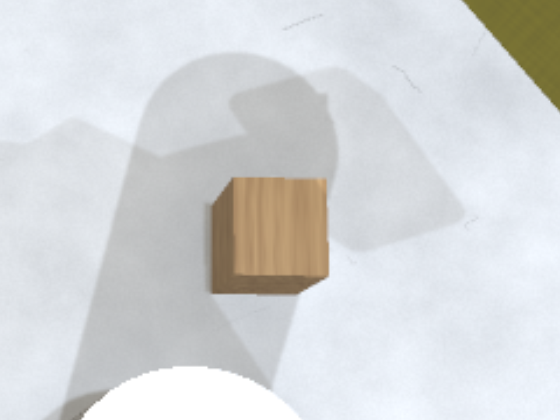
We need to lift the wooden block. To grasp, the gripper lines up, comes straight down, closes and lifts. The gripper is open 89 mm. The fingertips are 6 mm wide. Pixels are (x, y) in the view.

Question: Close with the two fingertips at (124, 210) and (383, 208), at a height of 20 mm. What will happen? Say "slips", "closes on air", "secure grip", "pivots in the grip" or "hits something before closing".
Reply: secure grip
